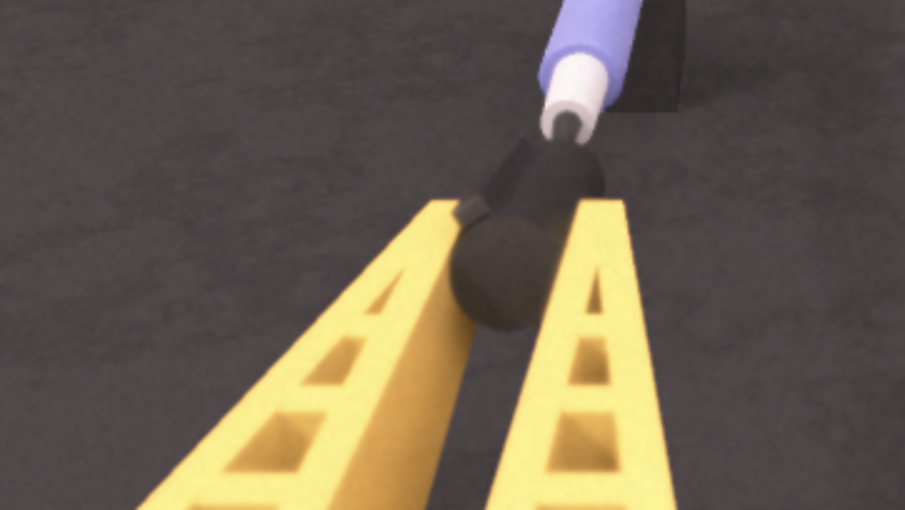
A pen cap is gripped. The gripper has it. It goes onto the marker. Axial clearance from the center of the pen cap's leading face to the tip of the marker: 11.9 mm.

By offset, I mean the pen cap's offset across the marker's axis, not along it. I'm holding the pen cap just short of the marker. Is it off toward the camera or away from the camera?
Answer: It's off toward the camera.
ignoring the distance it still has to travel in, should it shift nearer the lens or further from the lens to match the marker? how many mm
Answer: further from the lens, 3 mm
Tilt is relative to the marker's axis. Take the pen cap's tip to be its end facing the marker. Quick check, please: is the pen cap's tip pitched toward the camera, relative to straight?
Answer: No
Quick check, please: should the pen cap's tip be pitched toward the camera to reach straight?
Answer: Yes
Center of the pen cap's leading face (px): (558, 183)
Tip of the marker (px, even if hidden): (557, 157)
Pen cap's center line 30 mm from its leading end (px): (521, 249)
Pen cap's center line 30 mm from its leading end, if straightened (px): (520, 316)
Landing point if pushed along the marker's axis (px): (570, 141)
